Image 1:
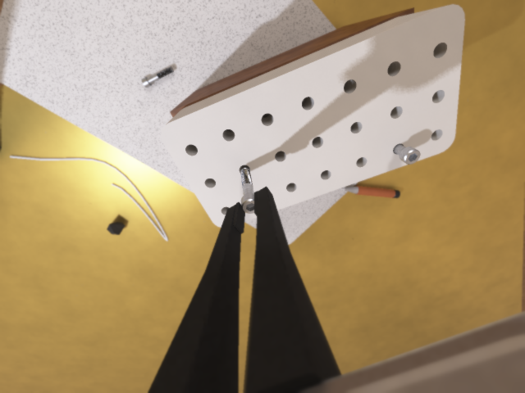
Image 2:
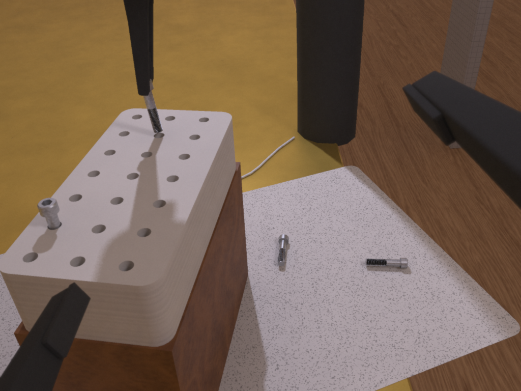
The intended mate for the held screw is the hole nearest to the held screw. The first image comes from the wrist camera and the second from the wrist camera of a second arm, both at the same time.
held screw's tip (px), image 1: [245, 171]
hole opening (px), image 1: [244, 170]
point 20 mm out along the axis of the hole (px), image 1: [245, 185]
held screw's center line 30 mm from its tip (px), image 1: [250, 201]
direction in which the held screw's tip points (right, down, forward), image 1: [-0.14, -0.59, 0.80]
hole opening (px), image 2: [159, 135]
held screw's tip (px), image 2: [158, 131]
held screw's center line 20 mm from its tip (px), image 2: [150, 103]
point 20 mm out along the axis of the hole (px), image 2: [154, 107]
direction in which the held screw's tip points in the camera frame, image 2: [0.14, 0.80, 0.58]
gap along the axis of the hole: 0.0033 m
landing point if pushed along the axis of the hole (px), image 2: [159, 135]
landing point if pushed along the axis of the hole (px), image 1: [245, 169]

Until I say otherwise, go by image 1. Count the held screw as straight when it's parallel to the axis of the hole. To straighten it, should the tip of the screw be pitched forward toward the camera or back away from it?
The tip should be pitched back away from the camera.

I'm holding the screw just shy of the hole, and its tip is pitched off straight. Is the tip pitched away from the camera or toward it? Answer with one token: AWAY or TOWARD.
TOWARD

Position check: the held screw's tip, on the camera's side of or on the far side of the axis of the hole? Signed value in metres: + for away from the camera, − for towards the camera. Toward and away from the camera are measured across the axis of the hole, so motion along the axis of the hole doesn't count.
-0.0003

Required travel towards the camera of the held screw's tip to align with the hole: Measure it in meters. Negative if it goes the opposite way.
-0.0003

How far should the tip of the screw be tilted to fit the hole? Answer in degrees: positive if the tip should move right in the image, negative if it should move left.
+3°

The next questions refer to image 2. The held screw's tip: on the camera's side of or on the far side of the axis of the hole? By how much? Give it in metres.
camera's side, 0.0004 m
